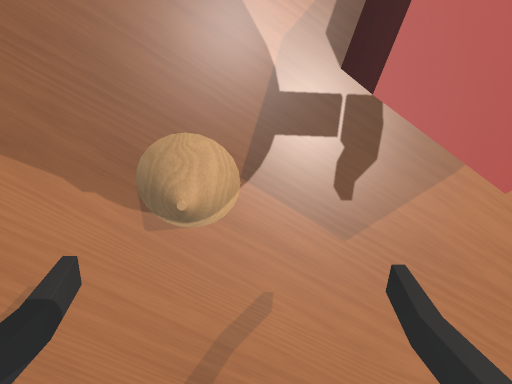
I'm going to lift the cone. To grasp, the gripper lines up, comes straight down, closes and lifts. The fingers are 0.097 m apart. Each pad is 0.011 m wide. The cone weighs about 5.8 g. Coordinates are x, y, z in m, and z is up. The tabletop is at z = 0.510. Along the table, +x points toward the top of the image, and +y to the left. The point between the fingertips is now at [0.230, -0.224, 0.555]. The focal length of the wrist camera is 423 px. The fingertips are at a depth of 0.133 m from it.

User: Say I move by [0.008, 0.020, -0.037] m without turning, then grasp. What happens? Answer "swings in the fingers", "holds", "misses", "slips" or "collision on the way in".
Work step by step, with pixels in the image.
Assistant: Open fingertips: [56, 194] and [311, 203]
Their height above the table: 0.008 m
Way in: clear.
The fingers overlap it by 0.013 m from their tips.
They meet a corner or a slope.
That's too steep for friction to hold.
Answer: slips
